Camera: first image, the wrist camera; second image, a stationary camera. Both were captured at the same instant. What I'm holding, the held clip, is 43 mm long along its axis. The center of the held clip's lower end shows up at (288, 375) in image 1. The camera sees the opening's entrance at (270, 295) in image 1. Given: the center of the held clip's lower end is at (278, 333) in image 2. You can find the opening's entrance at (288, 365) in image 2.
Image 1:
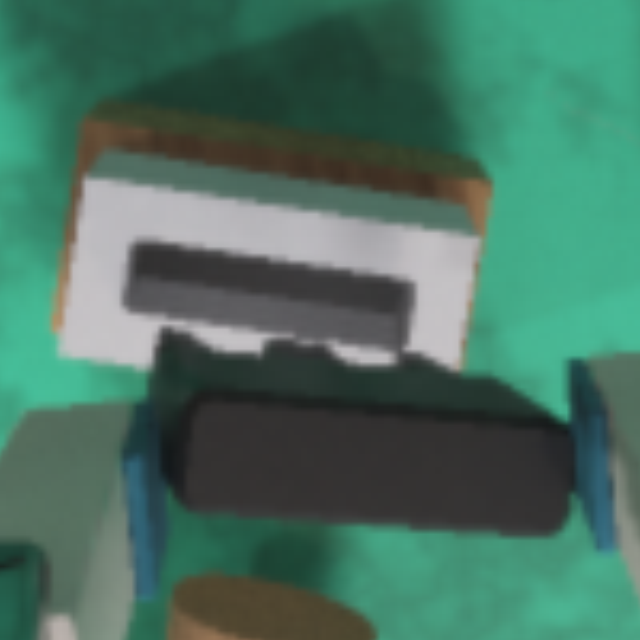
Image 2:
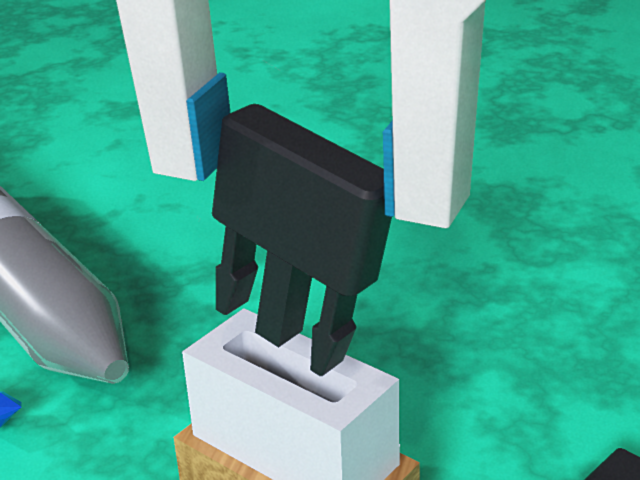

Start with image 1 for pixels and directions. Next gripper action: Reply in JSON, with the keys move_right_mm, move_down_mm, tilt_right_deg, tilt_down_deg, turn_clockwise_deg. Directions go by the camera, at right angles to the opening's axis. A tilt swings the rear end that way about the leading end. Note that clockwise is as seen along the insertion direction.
{"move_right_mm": -2.0, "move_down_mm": -5.9, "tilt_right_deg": -11, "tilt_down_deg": 3, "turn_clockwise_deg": 1}
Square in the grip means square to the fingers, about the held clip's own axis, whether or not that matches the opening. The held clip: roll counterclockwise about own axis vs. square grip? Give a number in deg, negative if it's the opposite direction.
-13
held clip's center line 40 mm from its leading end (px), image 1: (375, 459)
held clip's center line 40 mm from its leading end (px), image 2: (307, 161)
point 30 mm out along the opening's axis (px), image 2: (279, 242)
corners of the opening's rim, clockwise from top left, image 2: (219, 348), (245, 329), (360, 383), (335, 404)
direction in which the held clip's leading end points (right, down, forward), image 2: [-0.15, 0.81, 0.57]
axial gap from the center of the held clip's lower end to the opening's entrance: 12.6 mm
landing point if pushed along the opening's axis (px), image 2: (282, 383)
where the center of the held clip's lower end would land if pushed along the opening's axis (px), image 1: (289, 349)
